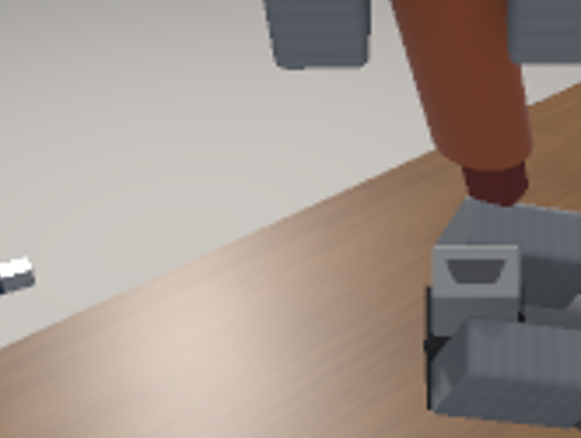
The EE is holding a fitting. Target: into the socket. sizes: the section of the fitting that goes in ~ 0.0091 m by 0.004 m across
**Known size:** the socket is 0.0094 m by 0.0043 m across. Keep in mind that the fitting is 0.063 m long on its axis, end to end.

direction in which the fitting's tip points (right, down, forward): [0.13, 0.54, 0.83]
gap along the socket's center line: 24.9 mm
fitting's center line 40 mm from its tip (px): [453, 19]
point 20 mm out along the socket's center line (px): [477, 208]
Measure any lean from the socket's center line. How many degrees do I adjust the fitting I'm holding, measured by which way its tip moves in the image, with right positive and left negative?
-8°
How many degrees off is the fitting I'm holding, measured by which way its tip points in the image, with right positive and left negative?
8°
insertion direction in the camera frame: [-0.01, 0.56, 0.83]
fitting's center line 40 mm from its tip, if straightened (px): [504, 12]
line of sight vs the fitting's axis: 29 degrees
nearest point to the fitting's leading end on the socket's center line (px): [478, 191]
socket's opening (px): [475, 270]
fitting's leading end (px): [494, 191]
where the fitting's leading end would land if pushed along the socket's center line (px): [490, 271]
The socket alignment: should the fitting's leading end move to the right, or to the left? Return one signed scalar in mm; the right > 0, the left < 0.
-2.2
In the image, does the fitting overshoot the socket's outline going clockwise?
Yes.
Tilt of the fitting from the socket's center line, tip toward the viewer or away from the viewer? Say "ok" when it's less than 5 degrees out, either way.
ok
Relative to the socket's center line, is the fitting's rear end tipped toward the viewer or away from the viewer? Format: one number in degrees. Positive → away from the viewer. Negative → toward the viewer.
-1
